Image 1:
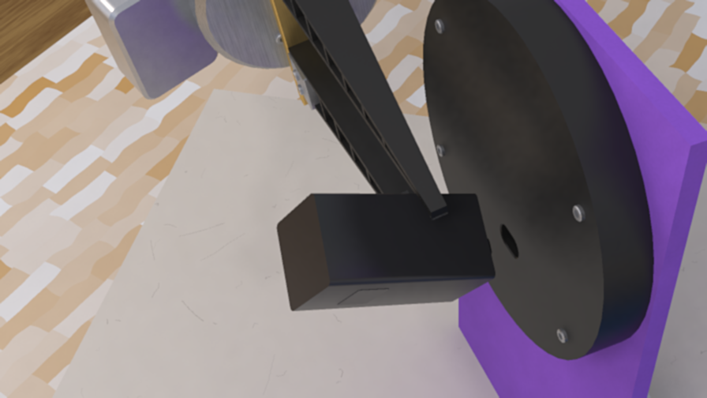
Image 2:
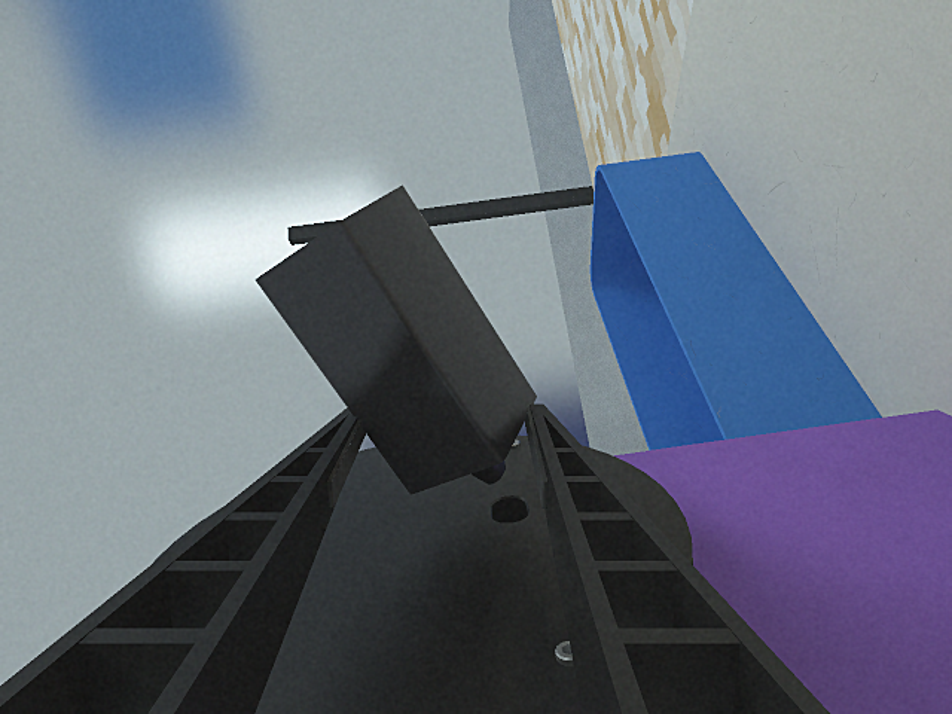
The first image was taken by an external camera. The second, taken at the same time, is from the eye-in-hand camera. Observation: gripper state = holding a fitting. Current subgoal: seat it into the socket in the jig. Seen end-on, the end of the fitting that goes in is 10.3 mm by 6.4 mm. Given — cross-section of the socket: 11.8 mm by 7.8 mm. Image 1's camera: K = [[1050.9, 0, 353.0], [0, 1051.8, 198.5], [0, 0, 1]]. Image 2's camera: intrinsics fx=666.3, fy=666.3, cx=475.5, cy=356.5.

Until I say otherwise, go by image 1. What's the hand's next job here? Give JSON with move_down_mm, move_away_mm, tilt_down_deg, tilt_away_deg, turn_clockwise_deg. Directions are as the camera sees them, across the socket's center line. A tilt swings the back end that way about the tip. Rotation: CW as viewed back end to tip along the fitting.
{"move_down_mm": 0.3, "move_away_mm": 2.0, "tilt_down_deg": 14, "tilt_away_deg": 20, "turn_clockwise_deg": -26}
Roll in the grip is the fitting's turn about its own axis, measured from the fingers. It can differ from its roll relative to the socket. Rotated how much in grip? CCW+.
-23°
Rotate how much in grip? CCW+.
+23°
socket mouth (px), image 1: (509, 241)
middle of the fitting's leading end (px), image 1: (487, 247)
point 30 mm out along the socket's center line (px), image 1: (419, 272)
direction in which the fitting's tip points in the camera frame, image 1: [0.87, 0.00, 0.49]
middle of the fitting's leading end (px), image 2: (496, 475)
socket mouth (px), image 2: (509, 508)
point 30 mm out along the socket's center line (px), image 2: (492, 380)
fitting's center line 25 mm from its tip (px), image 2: (434, 383)
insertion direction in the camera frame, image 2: [0.13, 0.96, 0.26]
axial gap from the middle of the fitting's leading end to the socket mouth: 8 mm
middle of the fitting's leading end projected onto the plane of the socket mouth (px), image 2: (501, 508)
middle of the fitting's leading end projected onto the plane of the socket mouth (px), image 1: (510, 239)
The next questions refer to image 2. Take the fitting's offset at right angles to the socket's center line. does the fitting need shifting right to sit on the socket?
yes
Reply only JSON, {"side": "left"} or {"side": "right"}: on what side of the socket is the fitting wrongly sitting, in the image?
{"side": "left"}
